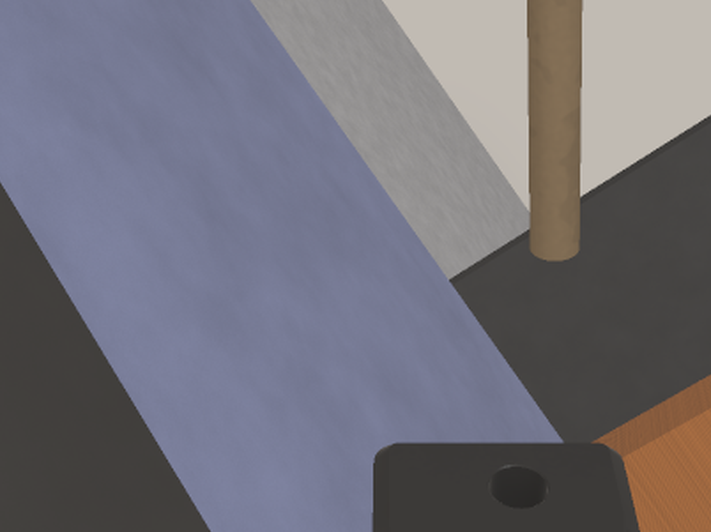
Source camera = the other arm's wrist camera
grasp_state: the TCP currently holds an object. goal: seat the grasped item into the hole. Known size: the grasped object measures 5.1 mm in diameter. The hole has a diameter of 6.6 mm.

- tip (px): (554, 247)
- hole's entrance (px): (518, 485)
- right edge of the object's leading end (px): (579, 248)
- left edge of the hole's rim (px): (489, 482)
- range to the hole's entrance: 14.4 cm
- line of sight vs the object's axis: 58°

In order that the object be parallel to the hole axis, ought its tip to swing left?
yes

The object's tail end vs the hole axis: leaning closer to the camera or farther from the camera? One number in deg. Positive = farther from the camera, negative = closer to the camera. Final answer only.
0

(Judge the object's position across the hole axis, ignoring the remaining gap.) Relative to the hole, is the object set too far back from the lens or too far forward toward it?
Too far back from the lens, 3.3 mm.

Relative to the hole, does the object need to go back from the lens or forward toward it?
Forward toward the lens, 3.3 mm.
